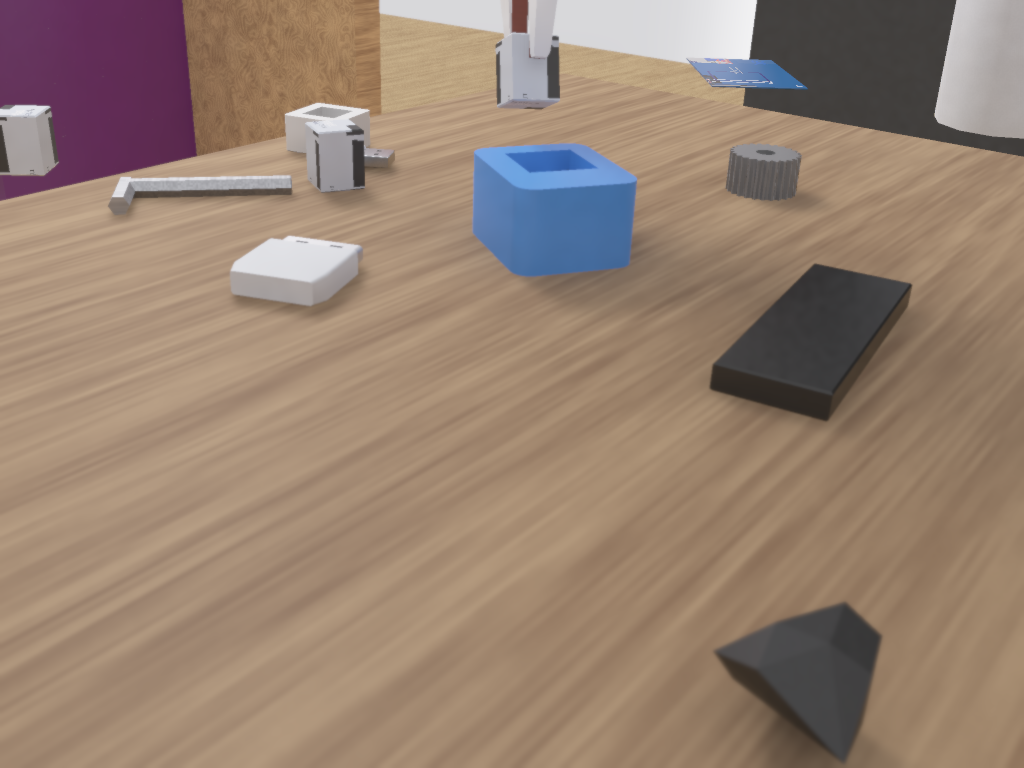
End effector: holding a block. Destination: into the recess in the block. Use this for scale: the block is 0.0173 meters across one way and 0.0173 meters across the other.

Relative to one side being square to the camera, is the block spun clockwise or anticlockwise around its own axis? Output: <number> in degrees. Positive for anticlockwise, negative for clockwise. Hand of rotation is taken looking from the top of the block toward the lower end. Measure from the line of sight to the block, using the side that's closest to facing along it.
20.5
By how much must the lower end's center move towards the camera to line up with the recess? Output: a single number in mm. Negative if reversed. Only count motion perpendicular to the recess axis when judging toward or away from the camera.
38.0
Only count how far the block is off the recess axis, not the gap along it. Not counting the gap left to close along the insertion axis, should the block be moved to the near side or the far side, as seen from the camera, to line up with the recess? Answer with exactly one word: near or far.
near
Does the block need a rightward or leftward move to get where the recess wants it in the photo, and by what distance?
Rightward, 8.6 mm
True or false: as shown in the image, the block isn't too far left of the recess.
False
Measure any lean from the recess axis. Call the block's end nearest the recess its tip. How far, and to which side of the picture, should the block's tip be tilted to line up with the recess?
3.9° to the left
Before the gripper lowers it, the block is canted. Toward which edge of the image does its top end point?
Left
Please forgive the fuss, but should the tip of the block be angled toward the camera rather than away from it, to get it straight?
No
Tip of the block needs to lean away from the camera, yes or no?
Yes
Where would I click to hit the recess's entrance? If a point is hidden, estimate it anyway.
(550, 160)
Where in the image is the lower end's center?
(528, 105)
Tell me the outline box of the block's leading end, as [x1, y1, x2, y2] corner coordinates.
[498, 100, 558, 109]
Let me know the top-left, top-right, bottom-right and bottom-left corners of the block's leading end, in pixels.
(498, 108), (514, 100), (558, 102), (541, 109)
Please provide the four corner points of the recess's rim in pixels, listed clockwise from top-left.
(504, 153), (570, 149), (598, 168), (529, 172)
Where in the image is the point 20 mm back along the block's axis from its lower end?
(526, 47)
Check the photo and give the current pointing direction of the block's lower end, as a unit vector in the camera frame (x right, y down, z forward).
[0.02, 1.00, 0.09]
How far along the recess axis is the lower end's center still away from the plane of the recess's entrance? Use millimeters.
9.3 mm
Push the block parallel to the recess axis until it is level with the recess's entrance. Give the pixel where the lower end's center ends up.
(526, 131)
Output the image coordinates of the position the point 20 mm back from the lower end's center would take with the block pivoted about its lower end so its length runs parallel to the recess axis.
(530, 46)
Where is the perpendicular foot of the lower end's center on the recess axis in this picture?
(552, 132)
